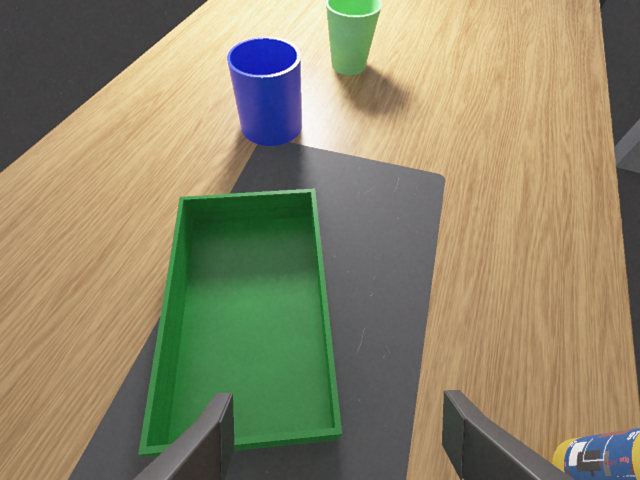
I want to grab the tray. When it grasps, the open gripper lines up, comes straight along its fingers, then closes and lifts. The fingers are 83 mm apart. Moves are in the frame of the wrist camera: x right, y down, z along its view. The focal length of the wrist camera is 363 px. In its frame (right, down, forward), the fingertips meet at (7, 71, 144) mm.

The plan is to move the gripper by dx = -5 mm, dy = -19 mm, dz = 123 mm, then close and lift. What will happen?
The fingers miss it, and close on air.

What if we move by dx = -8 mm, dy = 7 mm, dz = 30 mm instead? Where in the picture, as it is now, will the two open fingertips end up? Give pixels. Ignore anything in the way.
(231, 403) and (404, 400)

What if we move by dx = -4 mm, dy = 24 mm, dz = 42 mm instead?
(245, 426) and (407, 424)
